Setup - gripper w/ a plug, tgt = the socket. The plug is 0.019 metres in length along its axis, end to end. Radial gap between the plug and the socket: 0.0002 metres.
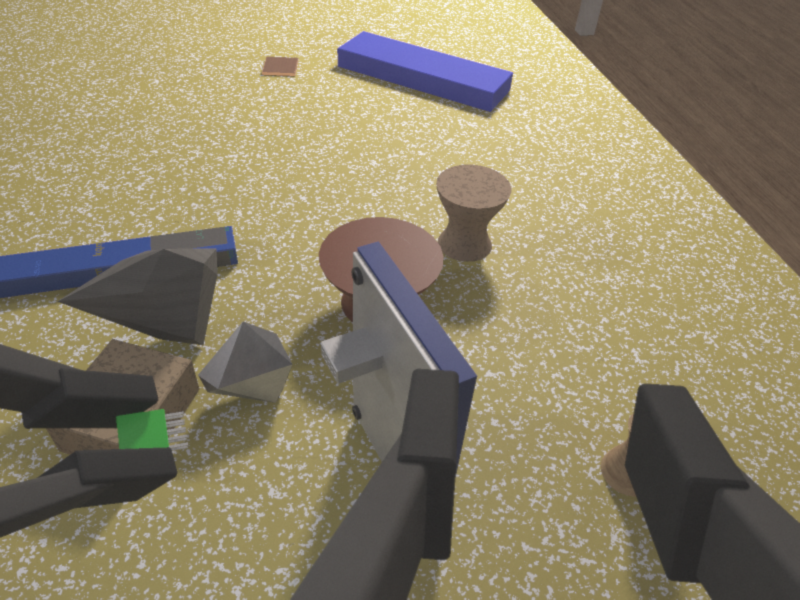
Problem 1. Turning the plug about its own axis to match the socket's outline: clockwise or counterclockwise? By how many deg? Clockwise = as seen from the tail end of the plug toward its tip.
19° counterclockwise

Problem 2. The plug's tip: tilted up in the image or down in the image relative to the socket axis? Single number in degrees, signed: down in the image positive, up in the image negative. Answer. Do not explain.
11

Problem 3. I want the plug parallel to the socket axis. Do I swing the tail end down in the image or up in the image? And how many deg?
11° down

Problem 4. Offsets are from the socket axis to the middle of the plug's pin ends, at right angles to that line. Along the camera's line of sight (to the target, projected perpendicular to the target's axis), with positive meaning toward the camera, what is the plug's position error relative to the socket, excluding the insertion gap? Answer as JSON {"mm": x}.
{"mm": -6.5}

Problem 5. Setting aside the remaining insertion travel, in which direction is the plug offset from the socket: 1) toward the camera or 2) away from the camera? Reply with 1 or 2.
2

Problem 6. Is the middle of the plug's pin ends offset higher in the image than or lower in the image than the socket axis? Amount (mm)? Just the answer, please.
5.0 mm lower

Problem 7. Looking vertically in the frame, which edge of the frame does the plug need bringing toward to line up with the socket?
The top edge

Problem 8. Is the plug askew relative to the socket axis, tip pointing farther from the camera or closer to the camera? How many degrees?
4° farther

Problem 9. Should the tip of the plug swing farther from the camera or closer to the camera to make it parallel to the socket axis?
Closer

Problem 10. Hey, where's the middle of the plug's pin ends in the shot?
(185, 429)

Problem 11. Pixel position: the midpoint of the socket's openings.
(328, 362)

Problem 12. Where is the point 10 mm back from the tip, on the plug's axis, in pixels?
(151, 435)

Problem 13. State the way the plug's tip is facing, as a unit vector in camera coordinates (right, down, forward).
[0.91, -0.10, 0.40]

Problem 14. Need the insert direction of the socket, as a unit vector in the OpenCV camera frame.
[0.89, -0.29, 0.35]

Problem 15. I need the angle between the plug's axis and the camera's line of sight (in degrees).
86

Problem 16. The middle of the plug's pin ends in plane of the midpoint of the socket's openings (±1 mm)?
No

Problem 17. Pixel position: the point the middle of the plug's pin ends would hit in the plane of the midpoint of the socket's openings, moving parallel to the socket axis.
(329, 378)
